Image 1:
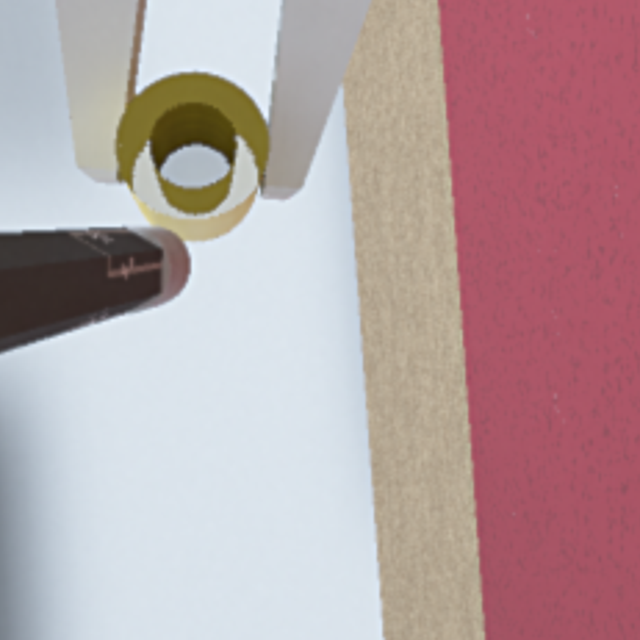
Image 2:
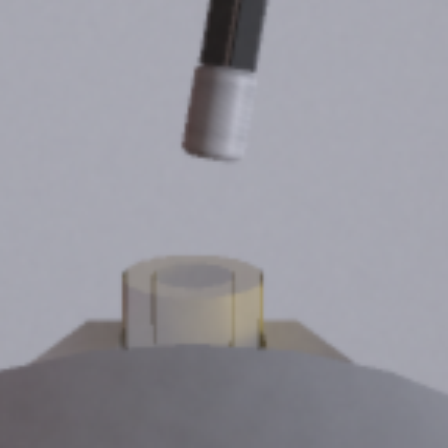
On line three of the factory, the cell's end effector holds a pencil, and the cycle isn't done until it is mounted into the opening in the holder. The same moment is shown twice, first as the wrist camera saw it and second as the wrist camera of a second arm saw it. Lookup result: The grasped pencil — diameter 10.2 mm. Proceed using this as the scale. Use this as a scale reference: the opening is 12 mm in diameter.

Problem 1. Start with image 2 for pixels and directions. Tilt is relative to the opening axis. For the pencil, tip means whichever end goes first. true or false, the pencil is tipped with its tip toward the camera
true
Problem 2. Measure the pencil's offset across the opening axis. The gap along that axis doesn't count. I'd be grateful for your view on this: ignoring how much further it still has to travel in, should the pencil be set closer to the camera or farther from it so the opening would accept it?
closer
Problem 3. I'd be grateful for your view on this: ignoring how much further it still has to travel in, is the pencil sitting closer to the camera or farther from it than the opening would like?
farther
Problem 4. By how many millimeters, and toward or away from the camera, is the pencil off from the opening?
17.9 mm away from the camera.
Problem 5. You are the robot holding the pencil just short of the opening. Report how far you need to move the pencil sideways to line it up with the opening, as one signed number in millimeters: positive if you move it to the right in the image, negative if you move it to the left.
-2.7 mm
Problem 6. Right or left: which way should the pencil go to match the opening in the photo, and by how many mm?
Left, 2.7 mm
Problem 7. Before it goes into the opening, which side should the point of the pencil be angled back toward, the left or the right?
It should be angled back toward the right.
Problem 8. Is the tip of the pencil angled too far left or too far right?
Too far left
